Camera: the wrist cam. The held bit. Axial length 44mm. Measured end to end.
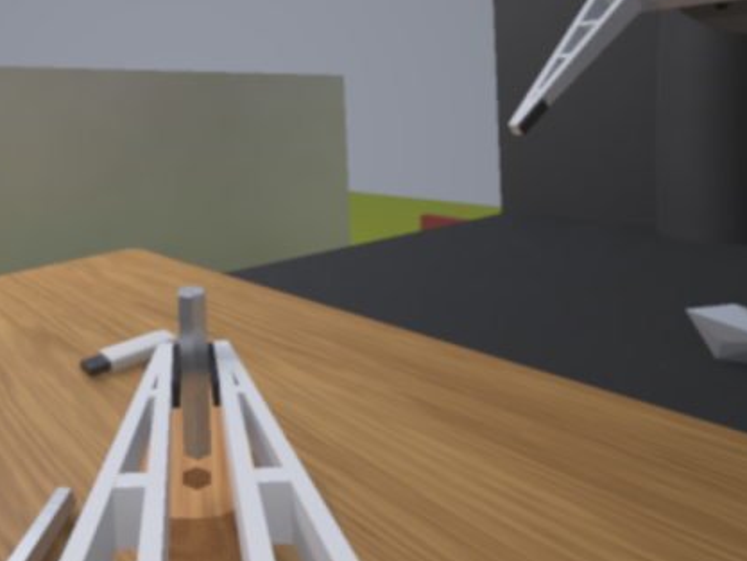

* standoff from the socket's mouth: 11.4 mm
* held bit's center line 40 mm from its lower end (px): (192, 304)
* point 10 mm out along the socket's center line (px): (195, 442)
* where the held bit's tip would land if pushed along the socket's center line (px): (199, 492)
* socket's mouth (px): (196, 477)
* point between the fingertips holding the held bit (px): (193, 353)
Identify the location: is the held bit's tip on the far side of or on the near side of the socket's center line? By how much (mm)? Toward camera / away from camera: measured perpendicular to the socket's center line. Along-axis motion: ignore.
near side, 5.5 mm
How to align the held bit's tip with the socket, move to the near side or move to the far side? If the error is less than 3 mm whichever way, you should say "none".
far side
